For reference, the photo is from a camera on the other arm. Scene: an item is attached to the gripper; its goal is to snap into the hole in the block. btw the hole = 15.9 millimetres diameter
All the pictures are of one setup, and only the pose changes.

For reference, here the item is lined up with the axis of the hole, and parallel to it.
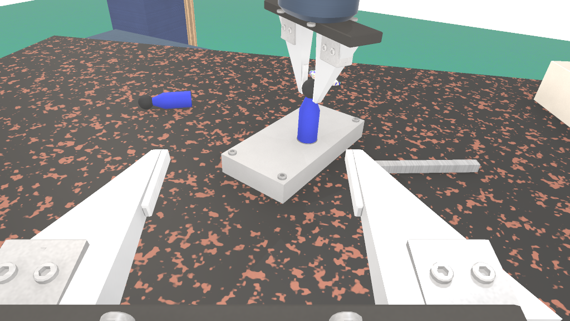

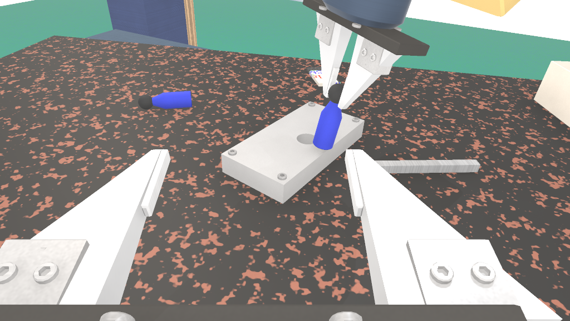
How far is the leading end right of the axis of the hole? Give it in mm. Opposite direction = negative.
11.9
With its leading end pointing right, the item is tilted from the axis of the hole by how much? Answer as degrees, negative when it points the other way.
-9
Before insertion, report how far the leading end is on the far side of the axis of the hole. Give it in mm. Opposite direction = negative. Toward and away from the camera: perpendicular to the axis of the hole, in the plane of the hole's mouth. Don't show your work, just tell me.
-10.3
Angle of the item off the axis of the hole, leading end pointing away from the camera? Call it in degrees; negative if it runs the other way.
-2
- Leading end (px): (322, 144)
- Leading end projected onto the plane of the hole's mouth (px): (322, 147)
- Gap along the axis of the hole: 2.5 mm

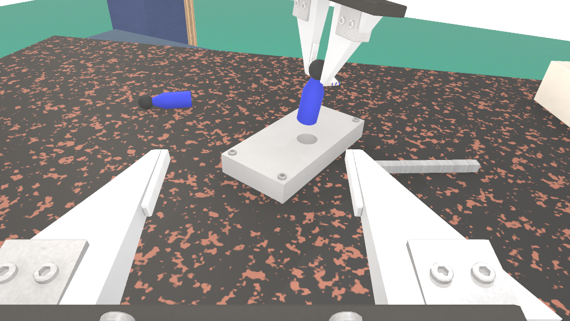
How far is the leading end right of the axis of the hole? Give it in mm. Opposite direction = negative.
-1.5
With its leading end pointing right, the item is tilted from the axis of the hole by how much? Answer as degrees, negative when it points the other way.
-7
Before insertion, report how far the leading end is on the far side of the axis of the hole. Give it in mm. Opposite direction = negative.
-0.7
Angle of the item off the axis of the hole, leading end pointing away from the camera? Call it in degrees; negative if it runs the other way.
7
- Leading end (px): (306, 119)
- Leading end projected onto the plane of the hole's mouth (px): (305, 139)
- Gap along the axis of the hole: 16.8 mm

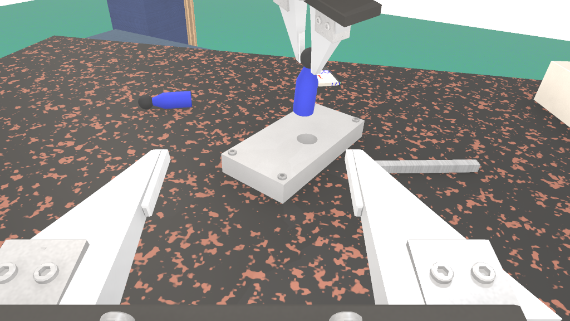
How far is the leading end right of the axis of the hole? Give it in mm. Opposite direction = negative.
-4.6
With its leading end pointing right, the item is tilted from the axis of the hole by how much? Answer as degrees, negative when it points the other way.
-3
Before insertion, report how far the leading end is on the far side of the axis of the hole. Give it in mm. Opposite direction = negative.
-0.9
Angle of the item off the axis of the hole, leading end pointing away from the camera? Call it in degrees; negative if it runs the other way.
5
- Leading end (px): (303, 111)
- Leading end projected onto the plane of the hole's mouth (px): (301, 138)
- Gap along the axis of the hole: 23.4 mm

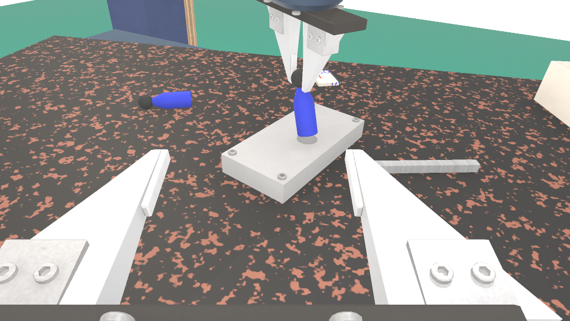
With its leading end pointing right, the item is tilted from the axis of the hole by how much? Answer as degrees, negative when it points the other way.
12
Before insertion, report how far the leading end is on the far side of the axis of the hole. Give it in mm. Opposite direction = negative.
-5.4
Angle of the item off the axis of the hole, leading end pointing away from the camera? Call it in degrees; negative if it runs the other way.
-14
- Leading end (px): (307, 134)
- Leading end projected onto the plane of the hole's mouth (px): (306, 142)
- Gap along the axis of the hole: 7.4 mm

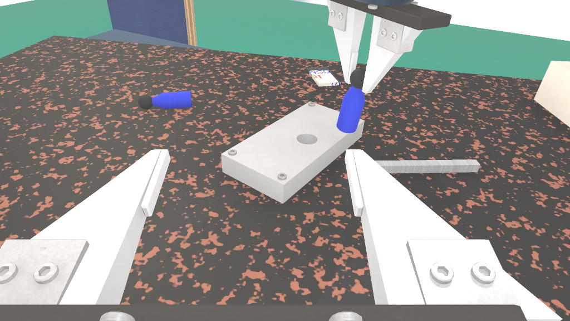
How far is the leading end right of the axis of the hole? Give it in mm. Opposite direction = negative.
28.0
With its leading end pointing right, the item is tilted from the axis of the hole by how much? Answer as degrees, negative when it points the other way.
-5
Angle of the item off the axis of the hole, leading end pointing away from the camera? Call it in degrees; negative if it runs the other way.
7
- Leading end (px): (346, 127)
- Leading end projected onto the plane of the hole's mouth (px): (344, 142)
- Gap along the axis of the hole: 12.8 mm

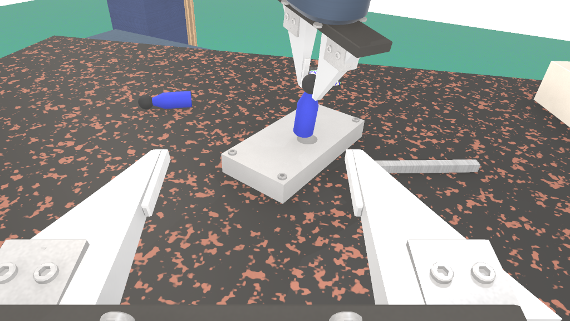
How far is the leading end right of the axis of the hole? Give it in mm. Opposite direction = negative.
-3.4
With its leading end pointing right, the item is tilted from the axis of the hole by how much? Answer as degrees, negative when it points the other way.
-5
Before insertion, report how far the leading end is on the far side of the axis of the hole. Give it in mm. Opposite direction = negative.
-2.2
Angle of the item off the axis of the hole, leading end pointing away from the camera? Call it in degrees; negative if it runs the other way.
7
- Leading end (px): (303, 131)
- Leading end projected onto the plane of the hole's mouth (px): (302, 140)
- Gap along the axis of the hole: 7.1 mm
